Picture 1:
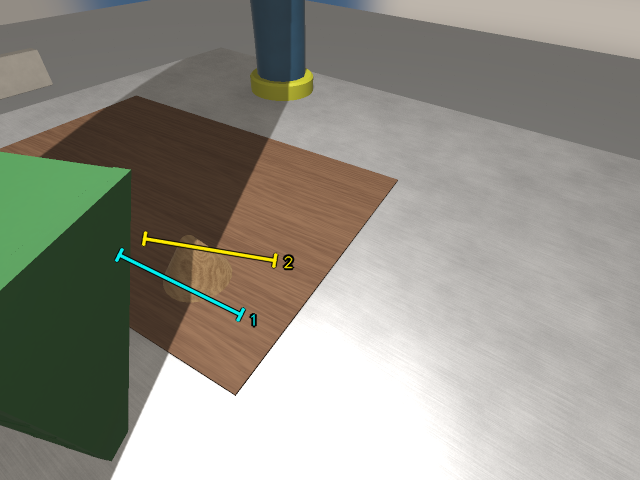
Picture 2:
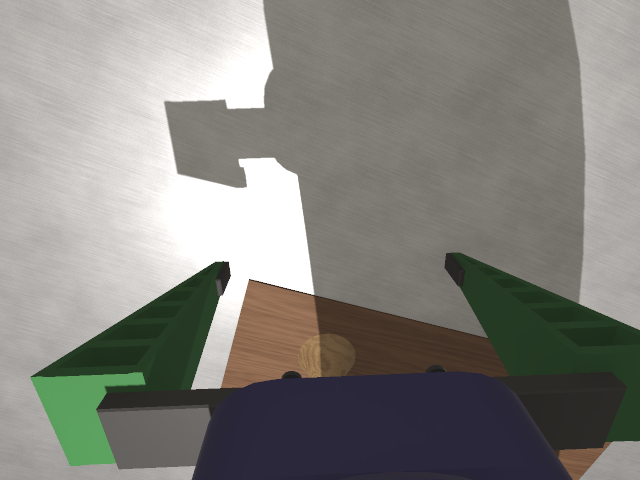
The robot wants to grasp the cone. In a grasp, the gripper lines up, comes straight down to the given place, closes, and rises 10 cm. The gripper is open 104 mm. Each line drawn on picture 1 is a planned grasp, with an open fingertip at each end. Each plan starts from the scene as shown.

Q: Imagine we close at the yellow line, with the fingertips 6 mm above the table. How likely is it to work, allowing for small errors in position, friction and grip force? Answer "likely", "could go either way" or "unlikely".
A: unlikely

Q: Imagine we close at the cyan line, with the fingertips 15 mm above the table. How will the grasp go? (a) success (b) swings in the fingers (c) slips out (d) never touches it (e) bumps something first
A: d
